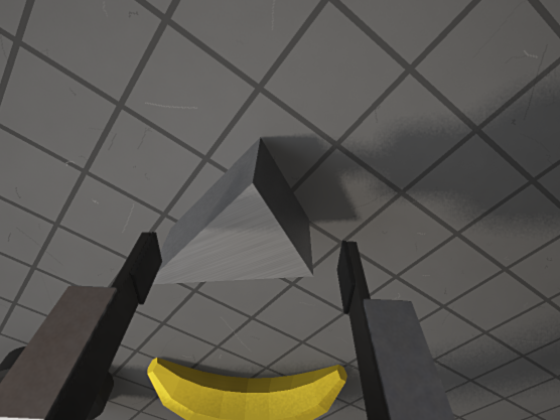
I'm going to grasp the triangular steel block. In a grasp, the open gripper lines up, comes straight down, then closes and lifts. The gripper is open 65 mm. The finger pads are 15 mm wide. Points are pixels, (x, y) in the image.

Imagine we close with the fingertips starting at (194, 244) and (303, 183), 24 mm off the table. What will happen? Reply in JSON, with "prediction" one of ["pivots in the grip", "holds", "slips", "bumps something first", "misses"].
{"prediction": "bumps something first"}
